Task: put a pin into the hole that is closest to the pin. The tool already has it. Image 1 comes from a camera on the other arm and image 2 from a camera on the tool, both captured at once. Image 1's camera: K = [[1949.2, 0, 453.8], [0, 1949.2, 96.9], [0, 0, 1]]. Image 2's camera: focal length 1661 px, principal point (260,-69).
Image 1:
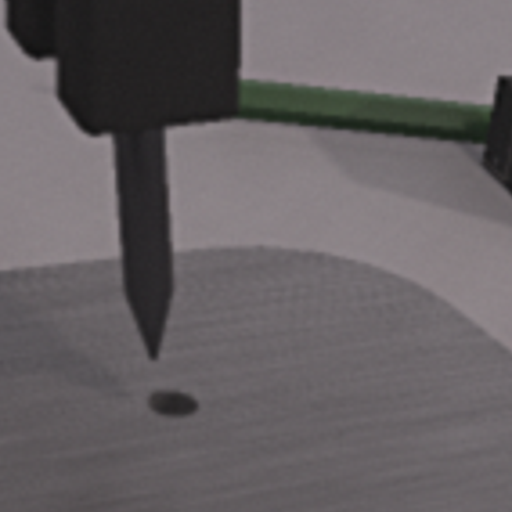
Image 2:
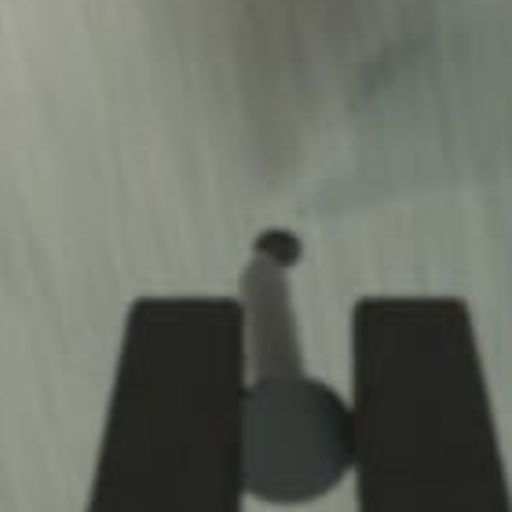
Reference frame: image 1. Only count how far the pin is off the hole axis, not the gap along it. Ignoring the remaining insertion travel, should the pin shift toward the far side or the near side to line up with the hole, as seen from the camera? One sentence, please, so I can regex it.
It should shift toward the far side.
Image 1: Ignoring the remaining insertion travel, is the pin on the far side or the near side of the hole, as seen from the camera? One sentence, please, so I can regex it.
It is on the near side.
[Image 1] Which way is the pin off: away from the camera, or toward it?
toward
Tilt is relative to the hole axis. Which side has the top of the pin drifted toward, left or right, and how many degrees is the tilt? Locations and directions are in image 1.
Left, 10.2°
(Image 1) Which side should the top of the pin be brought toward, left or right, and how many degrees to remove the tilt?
Right, 10.2°
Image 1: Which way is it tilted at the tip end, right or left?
right
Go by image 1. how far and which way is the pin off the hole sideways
2.2 mm left
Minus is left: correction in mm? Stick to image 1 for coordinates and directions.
2.2 mm
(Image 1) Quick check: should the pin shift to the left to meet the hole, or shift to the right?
It should shift to the right.
